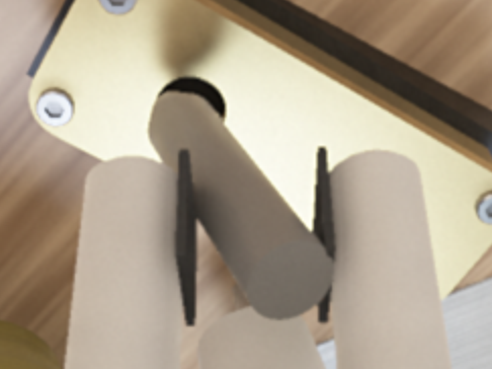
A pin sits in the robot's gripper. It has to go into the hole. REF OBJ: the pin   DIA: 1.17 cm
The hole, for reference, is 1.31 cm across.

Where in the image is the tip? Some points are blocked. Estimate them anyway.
(169, 109)

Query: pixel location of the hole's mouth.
(190, 110)

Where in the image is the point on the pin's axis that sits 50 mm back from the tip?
(281, 266)

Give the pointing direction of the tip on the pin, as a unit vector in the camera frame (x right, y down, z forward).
[-0.36, -0.48, 0.80]

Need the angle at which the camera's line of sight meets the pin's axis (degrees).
29°

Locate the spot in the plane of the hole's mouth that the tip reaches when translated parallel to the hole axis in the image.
(172, 91)

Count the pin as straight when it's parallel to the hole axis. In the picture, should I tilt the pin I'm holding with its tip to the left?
No

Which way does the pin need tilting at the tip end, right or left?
Right

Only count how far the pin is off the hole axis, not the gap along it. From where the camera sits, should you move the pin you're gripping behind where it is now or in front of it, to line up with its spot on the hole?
Behind

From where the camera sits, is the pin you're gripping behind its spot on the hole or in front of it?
In front
